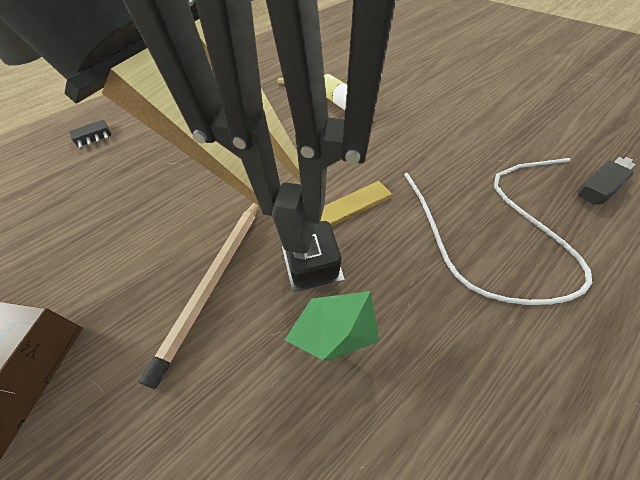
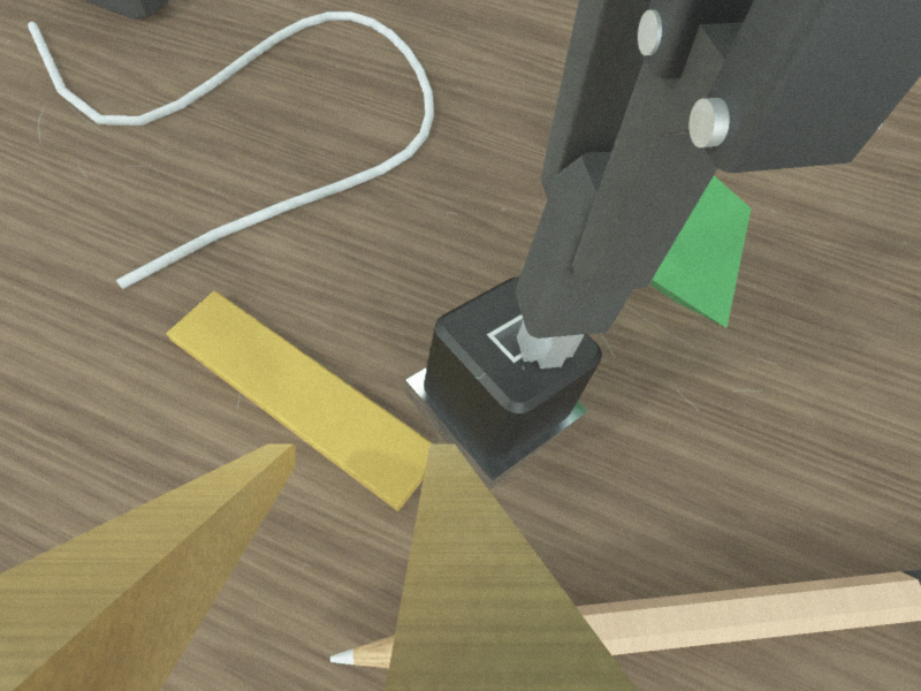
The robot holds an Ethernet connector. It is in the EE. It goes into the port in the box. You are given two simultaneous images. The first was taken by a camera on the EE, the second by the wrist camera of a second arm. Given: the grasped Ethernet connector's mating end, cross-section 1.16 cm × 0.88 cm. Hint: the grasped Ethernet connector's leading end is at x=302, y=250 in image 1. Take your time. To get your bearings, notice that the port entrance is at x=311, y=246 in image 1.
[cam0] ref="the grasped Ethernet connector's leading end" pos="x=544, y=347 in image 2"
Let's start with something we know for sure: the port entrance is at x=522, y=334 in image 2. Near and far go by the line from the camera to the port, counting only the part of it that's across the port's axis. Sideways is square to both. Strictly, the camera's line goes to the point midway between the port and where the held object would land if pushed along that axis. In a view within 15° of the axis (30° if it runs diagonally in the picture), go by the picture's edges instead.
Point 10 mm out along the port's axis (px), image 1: x=310, y=238
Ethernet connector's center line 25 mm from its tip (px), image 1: x=297, y=228
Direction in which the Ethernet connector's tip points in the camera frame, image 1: [0.06, 0.48, 0.88]
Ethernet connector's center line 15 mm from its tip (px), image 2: x=562, y=309
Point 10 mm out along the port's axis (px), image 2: x=533, y=307
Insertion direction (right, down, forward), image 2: [-0.15, 0.59, 0.79]
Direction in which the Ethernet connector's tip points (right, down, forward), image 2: [-0.14, 0.54, 0.83]
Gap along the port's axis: 0.5 mm
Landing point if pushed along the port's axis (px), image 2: x=543, y=348
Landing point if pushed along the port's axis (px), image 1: x=302, y=250
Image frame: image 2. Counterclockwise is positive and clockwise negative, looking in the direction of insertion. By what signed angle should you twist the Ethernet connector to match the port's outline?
+28°
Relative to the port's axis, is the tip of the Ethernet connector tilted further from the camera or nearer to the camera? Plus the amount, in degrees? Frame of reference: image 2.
3 degrees further
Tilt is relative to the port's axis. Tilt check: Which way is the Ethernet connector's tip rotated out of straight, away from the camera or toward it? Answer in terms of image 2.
The tip is rotated 3° away from the camera.
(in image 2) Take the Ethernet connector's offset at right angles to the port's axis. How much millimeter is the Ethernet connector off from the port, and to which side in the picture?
5.6 mm to the right
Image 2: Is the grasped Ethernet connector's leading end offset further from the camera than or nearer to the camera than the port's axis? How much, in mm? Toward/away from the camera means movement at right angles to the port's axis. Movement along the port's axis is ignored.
1.5 mm nearer
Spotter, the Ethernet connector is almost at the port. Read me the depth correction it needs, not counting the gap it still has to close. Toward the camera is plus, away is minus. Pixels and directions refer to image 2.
-1.5 mm
